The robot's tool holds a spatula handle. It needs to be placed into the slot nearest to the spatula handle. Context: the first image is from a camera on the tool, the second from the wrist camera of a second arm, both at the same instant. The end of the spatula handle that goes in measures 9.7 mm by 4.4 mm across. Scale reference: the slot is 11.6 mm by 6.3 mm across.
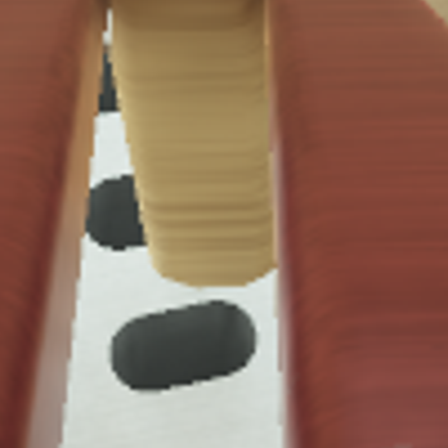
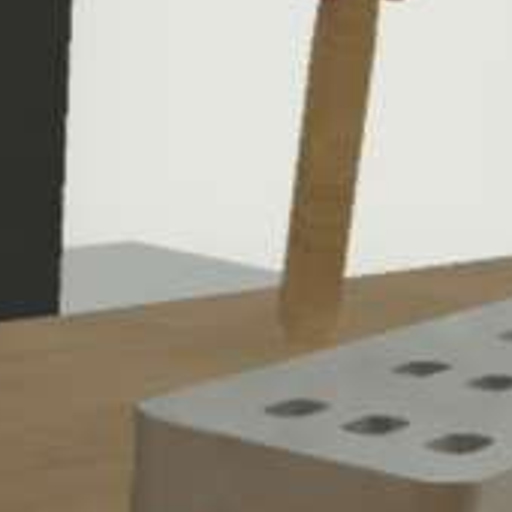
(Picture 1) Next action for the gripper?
Roll the spatula handle 11° counterclockwise, as seen from its rear end. Move the spatula handle 2.9 mm left and 2.8 mm to the near side. Then slide it straight in.
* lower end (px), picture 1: (217, 270)
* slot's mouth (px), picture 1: (183, 345)
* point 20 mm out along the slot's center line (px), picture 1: (176, 260)
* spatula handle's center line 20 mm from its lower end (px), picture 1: (205, 165)
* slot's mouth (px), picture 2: (296, 408)
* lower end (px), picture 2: (304, 343)
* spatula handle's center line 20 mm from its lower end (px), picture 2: (325, 182)
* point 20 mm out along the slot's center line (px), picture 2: (310, 254)
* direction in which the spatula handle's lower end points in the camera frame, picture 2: [-0.09, 0.92, 0.38]
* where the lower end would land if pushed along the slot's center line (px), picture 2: (297, 415)
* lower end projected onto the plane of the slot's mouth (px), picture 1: (219, 309)
